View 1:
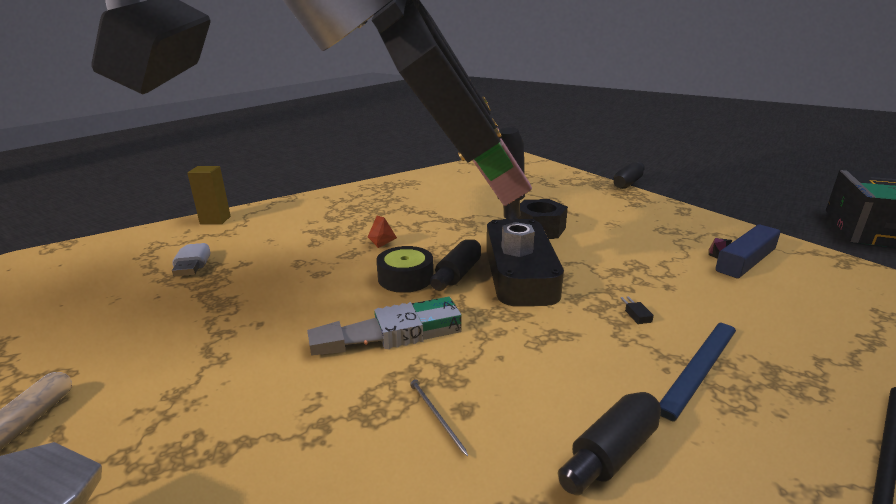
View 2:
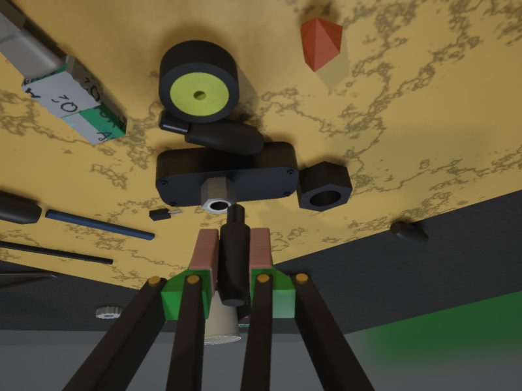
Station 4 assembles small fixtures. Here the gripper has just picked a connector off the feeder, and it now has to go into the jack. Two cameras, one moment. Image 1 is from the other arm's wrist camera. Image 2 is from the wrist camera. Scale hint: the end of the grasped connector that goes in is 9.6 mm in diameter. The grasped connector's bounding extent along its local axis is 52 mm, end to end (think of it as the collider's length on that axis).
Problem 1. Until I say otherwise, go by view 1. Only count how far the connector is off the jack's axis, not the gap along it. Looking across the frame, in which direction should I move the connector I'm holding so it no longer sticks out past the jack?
To the right.
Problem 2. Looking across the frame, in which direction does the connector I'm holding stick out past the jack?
To the left.
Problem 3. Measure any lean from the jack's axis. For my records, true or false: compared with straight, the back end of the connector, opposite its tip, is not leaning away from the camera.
True
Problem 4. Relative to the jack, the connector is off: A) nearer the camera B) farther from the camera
B
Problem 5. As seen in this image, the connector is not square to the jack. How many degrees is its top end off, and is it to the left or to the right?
5 degrees, to the left
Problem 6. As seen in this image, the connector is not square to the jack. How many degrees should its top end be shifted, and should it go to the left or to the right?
5 degrees, to the right
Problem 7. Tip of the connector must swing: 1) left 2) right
1
